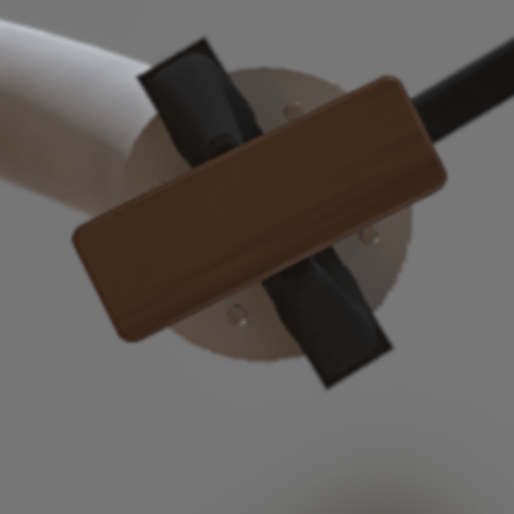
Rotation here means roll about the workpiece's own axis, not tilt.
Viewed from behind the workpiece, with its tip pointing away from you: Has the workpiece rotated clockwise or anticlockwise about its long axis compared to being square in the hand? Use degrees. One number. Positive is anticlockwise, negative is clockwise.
5
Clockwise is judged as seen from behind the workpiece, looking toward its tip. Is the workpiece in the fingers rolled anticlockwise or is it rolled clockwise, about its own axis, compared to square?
anticlockwise
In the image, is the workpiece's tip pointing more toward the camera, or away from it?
toward
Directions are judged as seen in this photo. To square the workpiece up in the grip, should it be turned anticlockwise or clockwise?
anticlockwise
